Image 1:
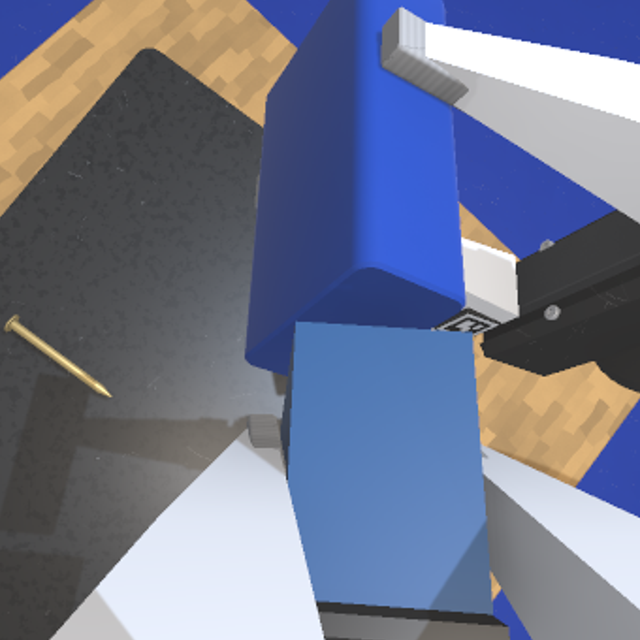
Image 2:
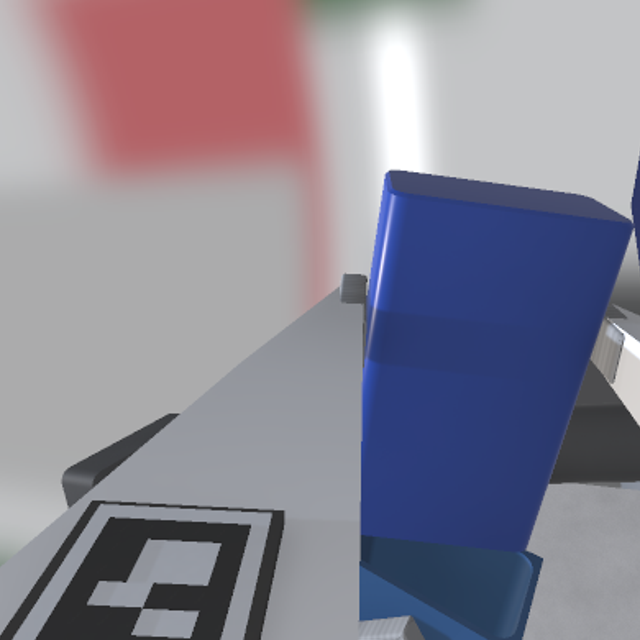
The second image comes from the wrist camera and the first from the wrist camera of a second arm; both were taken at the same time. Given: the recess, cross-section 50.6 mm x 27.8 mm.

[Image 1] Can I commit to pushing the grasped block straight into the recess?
No. Turn the grasped block 28 degrees clockwise, as seen from its rear end. Move the grasped block 3.3 mm to the right and 5.1 mm further from the camera. Then slide it straight in.
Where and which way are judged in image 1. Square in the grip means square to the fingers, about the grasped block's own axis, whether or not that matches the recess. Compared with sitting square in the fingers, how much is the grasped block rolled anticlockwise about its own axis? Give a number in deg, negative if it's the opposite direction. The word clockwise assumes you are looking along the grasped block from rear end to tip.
0
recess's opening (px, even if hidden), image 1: [357, 389]
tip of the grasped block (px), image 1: [343, 337]
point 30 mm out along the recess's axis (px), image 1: [358, 275]
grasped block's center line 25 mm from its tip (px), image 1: [344, 244]
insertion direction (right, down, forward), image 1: [-0.07, 0.92, -0.37]
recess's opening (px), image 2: [432, 550]
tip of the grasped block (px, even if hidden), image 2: [429, 504]
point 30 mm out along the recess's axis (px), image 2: [453, 462]
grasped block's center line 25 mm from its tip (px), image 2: [446, 430]
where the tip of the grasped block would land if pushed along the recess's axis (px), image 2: [422, 532]
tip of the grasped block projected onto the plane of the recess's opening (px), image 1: [342, 379]
